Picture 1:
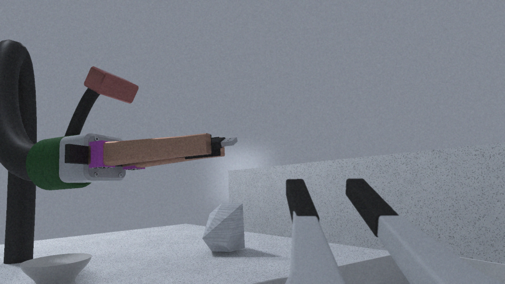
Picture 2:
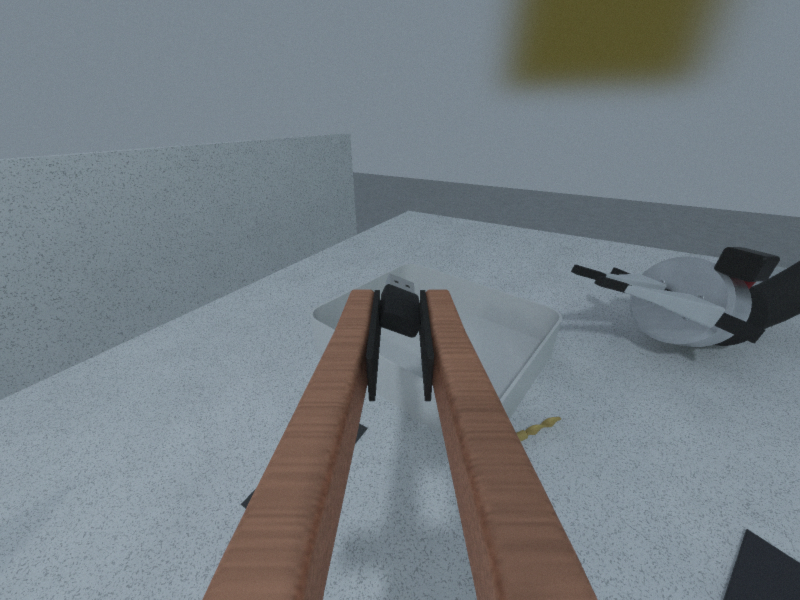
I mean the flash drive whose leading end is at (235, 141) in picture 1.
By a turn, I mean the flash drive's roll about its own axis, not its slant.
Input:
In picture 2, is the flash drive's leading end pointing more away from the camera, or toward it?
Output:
Away
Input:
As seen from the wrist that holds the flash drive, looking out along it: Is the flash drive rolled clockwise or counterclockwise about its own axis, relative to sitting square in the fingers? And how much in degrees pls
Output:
24° clockwise
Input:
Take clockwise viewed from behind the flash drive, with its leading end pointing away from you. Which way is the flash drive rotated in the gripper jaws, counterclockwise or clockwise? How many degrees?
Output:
24° clockwise
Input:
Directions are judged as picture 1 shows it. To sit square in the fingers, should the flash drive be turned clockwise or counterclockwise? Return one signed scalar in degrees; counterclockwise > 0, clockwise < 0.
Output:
-24
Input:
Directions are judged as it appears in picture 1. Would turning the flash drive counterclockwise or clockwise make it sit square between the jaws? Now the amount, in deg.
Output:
24° clockwise
